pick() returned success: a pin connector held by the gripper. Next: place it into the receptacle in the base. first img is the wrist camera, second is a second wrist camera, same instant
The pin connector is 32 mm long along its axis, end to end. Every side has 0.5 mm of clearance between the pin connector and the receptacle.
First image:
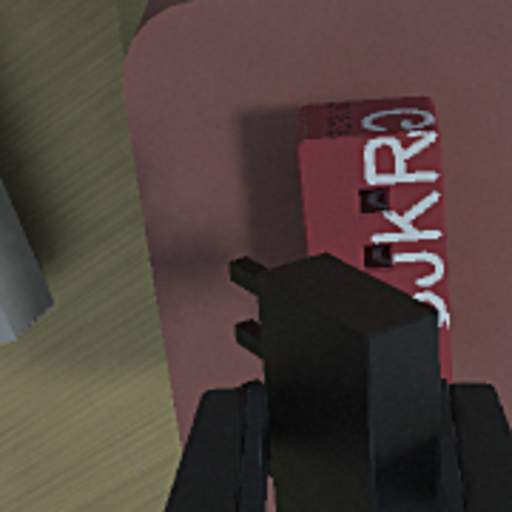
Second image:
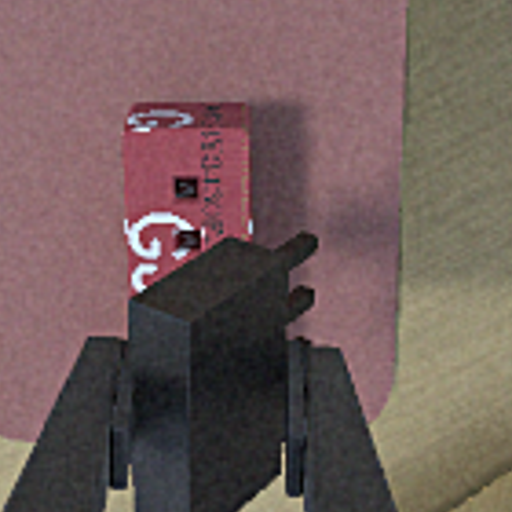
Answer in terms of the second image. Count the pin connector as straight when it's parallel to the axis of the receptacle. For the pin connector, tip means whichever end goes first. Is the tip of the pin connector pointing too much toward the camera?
Yes
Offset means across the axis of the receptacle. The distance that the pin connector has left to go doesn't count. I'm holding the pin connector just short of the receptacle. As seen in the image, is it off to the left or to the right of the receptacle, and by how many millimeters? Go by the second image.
To the right, 16.5 mm
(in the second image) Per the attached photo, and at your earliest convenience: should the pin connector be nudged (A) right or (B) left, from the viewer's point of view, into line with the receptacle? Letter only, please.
B
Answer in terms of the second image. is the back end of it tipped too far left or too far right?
left
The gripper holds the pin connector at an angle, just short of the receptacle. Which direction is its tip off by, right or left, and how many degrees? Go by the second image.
Right, 34 degrees
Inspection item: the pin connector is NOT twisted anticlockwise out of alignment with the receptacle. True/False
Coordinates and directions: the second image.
True
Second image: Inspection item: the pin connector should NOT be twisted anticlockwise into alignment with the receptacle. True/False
False
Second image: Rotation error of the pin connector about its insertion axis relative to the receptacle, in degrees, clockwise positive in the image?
+3
